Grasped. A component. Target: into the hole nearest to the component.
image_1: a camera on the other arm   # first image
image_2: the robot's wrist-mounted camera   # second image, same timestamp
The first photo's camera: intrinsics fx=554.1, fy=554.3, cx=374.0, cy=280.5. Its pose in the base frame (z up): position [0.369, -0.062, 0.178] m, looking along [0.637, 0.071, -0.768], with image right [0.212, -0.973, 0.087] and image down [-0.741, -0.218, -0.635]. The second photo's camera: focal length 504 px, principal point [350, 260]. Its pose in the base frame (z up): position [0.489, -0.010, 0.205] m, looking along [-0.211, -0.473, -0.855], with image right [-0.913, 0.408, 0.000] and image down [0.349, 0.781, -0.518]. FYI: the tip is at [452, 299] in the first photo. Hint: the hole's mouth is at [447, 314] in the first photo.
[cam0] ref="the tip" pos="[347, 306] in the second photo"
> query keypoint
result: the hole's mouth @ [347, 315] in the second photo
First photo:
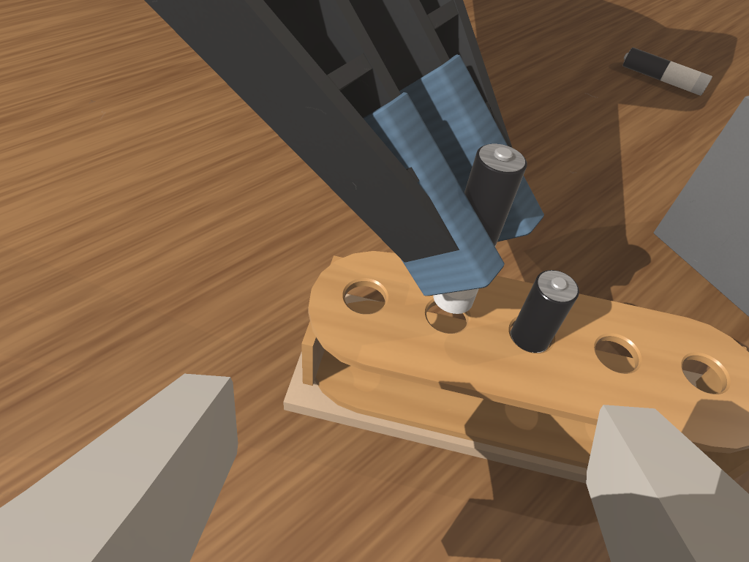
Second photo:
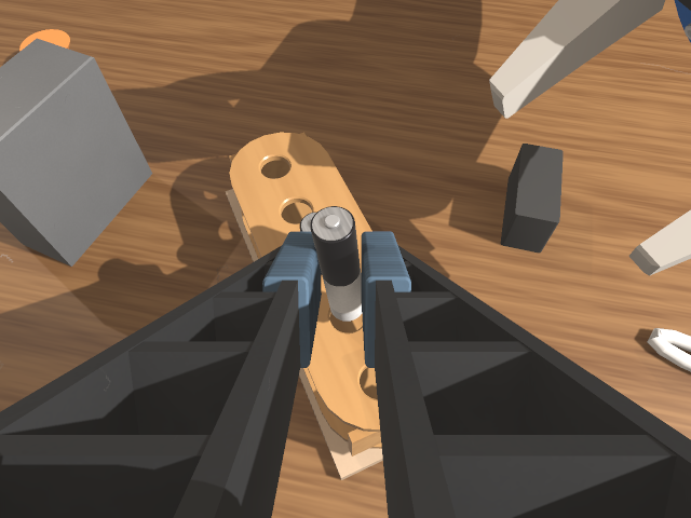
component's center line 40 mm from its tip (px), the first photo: [496, 173]
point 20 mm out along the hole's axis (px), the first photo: [463, 265]
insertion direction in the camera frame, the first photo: [-0.09, 0.63, 0.77]
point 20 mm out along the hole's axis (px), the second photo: [347, 285]
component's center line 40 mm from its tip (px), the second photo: [334, 232]
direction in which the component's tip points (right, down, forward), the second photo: [0.07, 0.51, 0.86]
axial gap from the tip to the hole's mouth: 6.8 mm
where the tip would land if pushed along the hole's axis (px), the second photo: [347, 315]
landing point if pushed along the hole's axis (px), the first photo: [447, 314]
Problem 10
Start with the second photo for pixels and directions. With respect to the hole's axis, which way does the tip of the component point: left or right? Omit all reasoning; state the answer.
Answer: right
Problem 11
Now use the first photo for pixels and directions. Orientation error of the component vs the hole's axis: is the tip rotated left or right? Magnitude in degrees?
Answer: left, 1 degree
